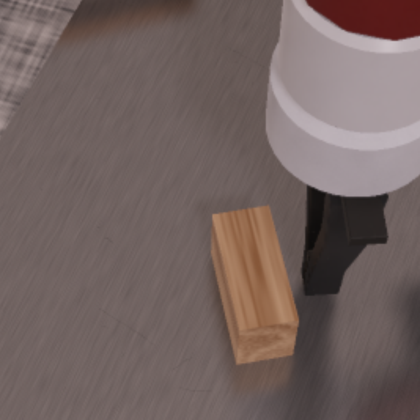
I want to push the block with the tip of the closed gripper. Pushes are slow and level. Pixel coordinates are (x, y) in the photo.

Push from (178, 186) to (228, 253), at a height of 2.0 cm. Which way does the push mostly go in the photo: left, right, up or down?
down

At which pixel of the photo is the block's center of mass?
(252, 284)

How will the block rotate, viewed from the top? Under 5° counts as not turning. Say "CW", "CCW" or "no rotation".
no rotation
